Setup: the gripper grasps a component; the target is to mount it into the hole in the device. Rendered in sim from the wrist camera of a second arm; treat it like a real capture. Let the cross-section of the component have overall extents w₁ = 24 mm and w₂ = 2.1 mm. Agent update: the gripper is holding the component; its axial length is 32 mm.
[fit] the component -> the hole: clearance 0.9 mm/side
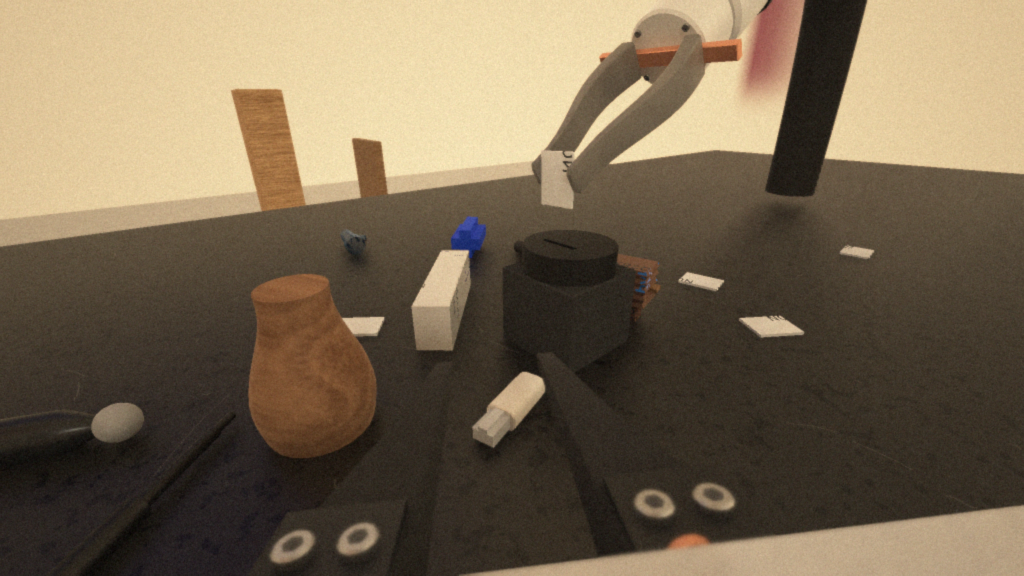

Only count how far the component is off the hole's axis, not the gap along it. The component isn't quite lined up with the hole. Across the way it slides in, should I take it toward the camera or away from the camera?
toward
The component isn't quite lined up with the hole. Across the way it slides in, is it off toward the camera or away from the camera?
away
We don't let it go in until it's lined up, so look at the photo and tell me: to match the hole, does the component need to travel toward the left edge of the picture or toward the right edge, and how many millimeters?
Toward the right edge, 2 mm
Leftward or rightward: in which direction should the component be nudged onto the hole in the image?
Rightward
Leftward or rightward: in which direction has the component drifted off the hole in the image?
Leftward
